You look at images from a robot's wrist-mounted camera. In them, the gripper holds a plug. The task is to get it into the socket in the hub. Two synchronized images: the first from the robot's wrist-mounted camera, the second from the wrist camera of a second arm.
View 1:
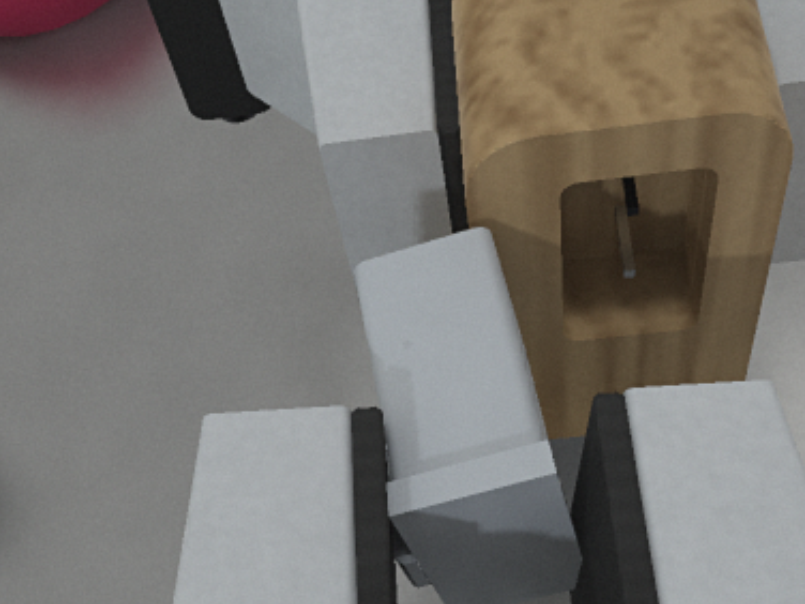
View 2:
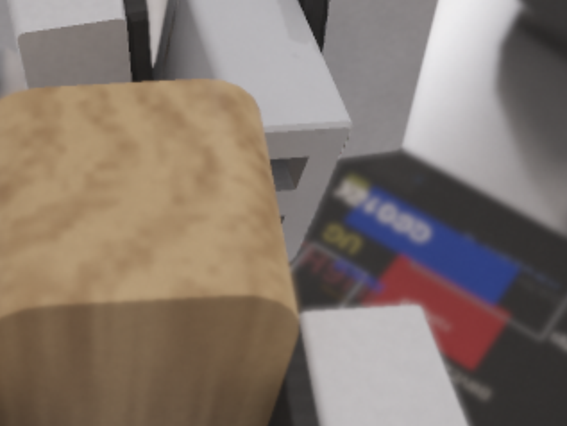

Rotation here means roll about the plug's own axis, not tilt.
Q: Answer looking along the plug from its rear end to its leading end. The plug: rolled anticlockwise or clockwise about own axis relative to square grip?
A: Anticlockwise

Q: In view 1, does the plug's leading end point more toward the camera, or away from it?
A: Away
